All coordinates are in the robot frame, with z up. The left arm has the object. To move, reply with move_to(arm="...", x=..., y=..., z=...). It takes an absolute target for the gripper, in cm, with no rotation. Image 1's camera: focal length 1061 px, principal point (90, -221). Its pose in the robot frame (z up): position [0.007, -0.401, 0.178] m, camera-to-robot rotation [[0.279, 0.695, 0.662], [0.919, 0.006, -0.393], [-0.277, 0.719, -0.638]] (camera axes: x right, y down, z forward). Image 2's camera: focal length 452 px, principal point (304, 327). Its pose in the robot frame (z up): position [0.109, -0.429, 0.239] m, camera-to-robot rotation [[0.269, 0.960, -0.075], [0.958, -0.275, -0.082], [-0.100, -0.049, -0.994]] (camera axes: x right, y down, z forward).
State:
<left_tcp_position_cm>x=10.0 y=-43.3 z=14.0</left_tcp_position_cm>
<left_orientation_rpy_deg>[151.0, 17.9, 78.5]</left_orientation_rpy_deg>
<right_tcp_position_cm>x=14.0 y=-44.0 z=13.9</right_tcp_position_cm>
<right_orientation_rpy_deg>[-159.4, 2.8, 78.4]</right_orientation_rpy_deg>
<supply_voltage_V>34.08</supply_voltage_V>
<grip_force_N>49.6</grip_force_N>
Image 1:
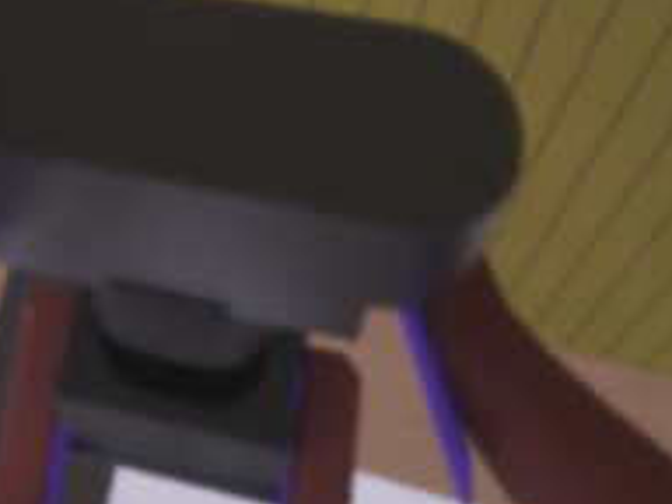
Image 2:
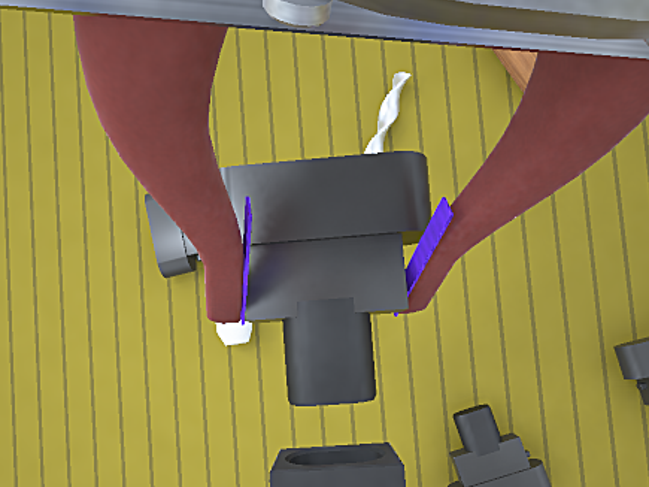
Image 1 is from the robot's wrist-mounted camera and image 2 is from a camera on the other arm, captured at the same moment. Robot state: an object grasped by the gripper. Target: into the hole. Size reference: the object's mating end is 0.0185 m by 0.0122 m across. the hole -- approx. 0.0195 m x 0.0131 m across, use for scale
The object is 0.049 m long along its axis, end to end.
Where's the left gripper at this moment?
x=10.0 y=-43.3 z=14.0

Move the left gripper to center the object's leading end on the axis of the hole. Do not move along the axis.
move_to(arm="left", x=10.0, y=-43.3, z=14.0)
